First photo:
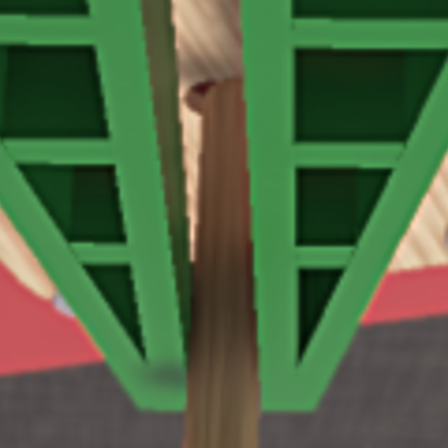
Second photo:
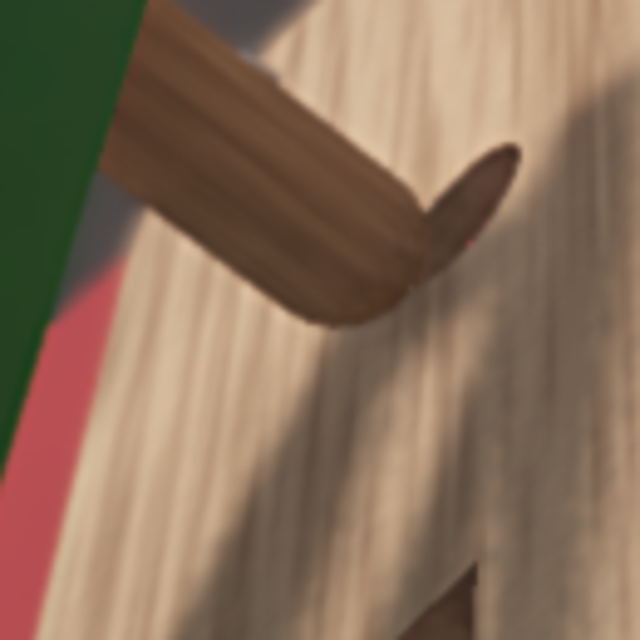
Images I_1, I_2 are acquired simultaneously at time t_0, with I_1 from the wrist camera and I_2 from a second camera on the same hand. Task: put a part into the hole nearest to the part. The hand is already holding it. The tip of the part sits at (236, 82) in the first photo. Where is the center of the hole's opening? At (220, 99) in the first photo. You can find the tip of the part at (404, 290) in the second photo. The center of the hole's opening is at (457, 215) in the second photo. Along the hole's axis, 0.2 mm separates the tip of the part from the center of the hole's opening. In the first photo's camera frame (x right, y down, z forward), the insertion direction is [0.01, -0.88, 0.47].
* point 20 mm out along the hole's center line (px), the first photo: (212, 321)
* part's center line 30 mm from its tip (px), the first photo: (221, 428)
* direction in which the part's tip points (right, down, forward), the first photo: [0.02, -0.88, 0.47]
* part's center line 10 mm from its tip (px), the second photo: (171, 113)
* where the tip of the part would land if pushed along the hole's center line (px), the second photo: (407, 293)
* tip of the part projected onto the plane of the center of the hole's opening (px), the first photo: (236, 81)
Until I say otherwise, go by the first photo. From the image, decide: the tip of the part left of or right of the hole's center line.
right
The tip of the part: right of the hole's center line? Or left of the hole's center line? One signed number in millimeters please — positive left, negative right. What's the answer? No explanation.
-1.2
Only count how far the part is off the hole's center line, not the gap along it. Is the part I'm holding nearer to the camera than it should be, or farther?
It's nearer than it should be.
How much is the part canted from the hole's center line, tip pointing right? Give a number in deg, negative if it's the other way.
1
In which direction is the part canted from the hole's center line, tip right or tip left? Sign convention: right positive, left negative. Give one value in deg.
1
